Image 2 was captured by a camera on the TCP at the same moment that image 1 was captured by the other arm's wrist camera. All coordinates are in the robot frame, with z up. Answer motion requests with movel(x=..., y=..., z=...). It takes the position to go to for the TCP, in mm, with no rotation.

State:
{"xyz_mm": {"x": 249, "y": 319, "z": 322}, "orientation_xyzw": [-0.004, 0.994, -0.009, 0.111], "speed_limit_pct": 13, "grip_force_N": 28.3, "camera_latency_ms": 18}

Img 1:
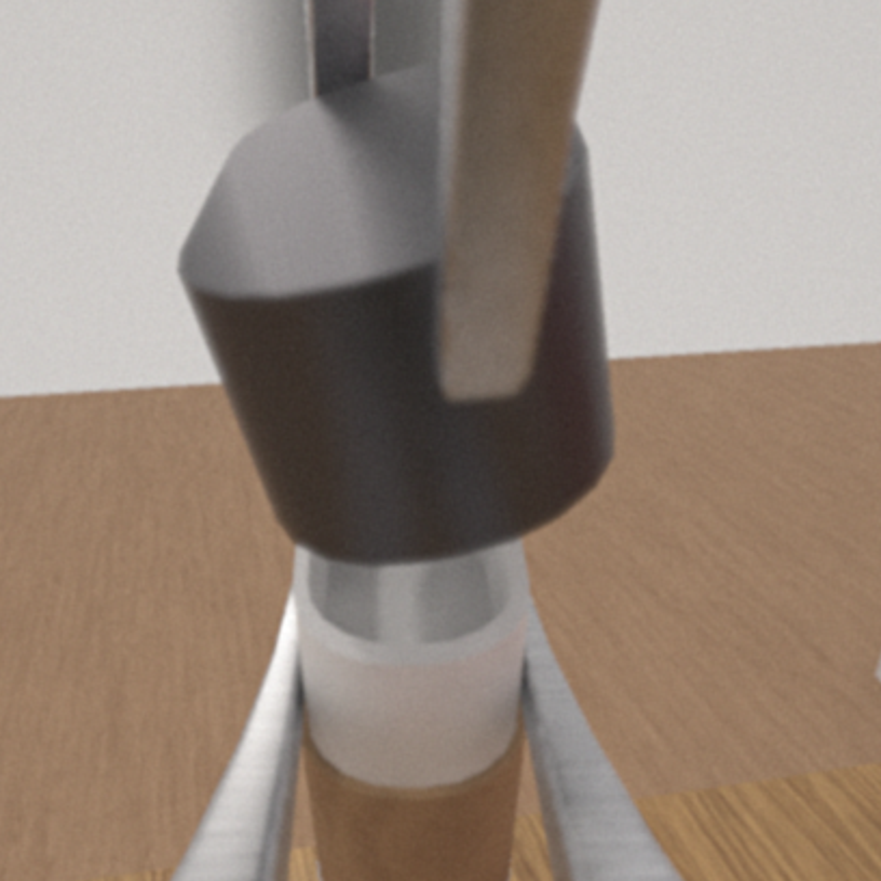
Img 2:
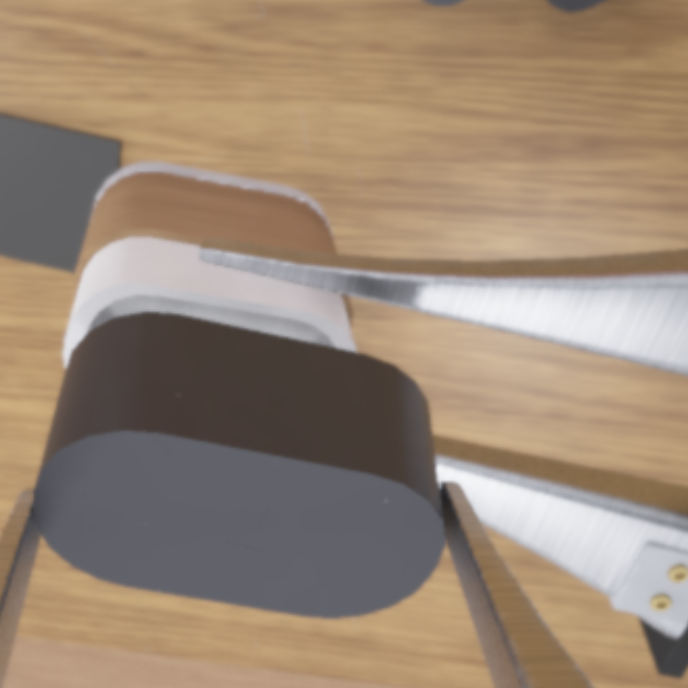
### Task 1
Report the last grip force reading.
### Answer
28.3 N
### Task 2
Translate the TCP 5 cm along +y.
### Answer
movel(x=249, y=369, z=322)
